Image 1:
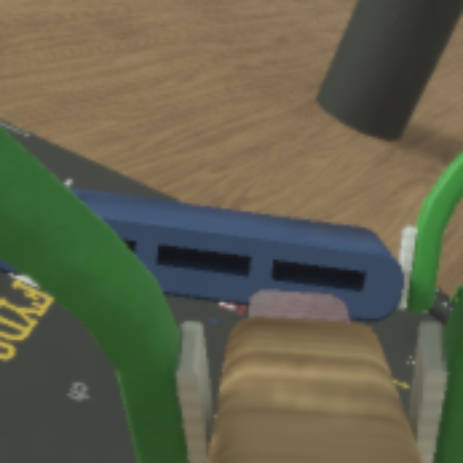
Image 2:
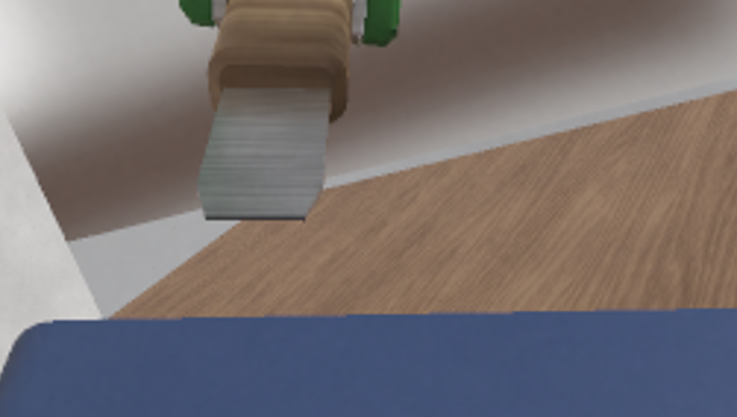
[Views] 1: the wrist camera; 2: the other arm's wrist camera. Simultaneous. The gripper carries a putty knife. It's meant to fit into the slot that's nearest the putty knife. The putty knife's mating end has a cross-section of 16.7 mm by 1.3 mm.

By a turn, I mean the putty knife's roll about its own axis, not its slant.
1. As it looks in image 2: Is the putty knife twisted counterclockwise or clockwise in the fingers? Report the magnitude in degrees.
5° counterclockwise

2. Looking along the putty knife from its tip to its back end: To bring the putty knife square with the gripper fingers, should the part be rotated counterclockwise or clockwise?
clockwise
